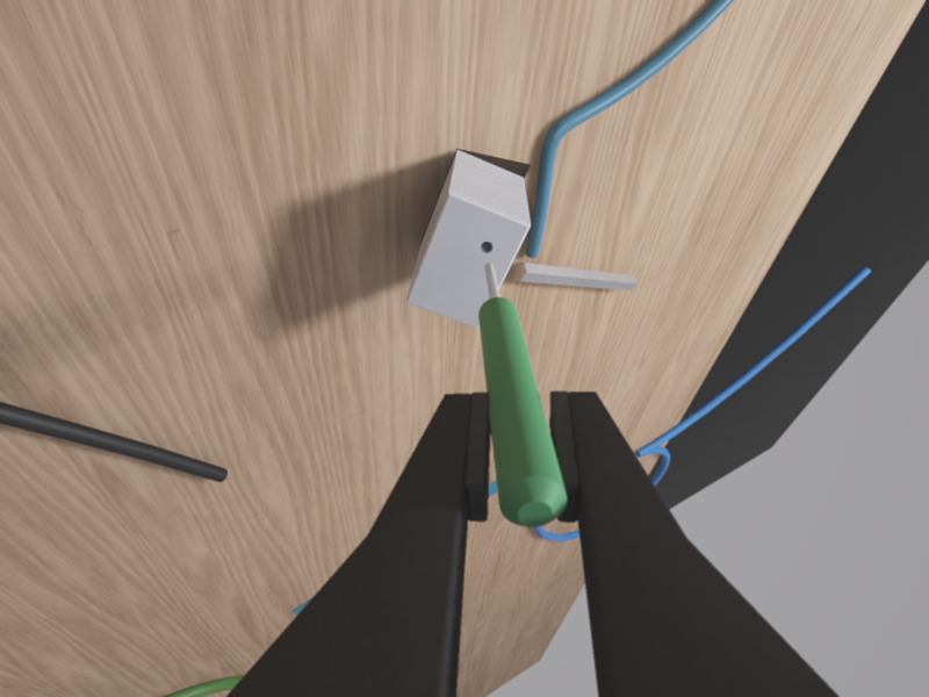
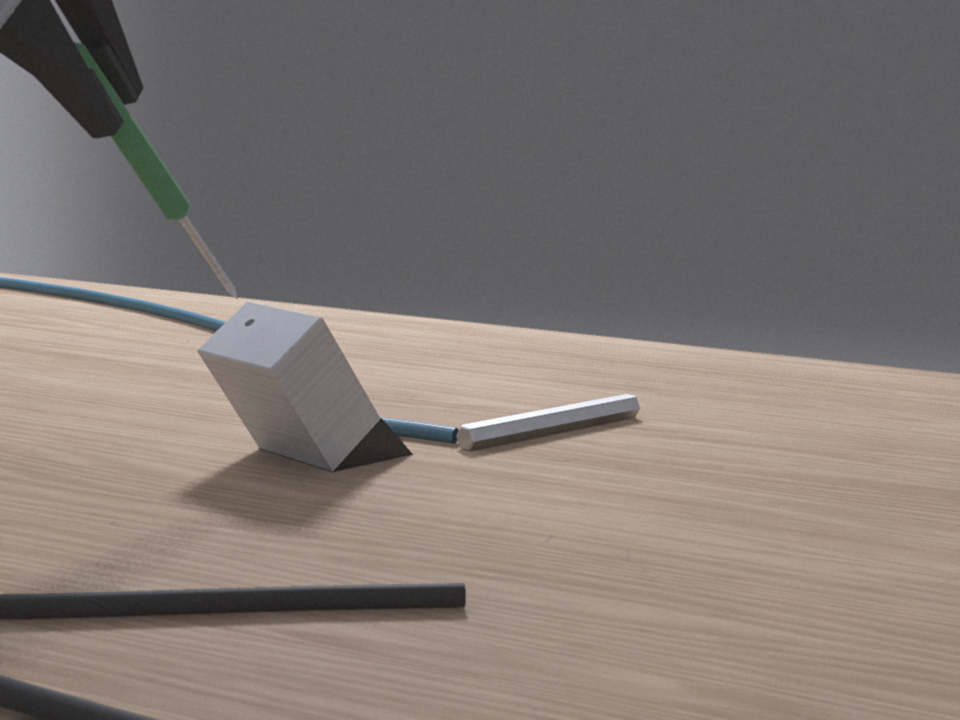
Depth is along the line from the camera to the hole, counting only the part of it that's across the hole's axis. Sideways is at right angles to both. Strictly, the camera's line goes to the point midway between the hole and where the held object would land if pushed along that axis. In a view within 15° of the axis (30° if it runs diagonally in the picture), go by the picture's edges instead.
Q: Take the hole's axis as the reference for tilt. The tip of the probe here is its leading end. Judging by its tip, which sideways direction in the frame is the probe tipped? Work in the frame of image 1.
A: Left
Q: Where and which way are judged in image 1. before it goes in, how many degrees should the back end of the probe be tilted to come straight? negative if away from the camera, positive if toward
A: -7°
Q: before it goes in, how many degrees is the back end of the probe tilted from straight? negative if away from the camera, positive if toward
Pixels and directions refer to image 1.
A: +7°
